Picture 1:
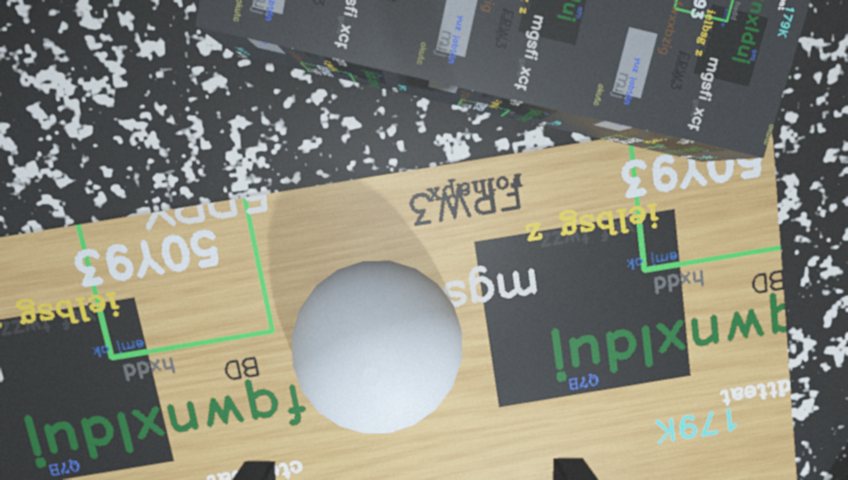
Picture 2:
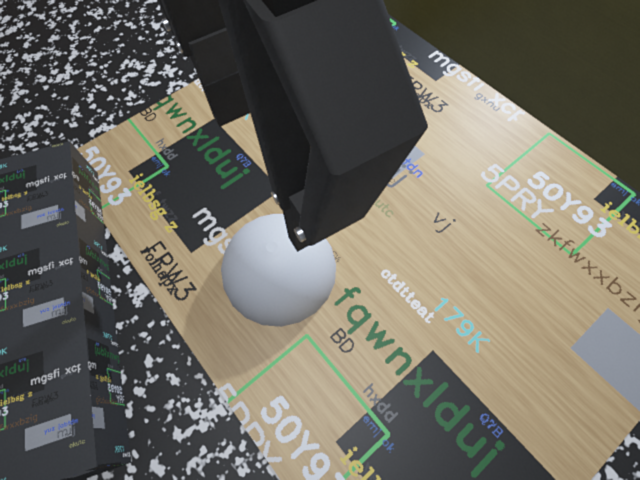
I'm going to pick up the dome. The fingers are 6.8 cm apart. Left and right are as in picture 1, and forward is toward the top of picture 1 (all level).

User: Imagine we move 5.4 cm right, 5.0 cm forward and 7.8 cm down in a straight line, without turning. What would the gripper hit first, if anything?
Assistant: The dome
